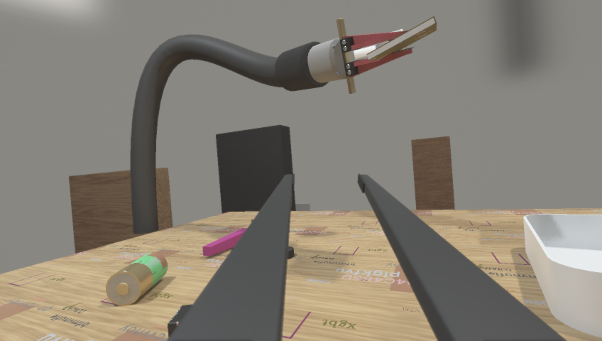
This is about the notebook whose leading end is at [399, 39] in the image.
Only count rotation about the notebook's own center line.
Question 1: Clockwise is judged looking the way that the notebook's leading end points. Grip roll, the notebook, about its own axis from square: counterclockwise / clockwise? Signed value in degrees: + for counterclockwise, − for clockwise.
-15
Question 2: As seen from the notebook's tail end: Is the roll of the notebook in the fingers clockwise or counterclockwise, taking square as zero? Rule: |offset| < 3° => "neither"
Clockwise
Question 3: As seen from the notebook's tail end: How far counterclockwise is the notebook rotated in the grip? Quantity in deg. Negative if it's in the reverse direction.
-15
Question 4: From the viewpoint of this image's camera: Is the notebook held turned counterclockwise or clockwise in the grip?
Counterclockwise
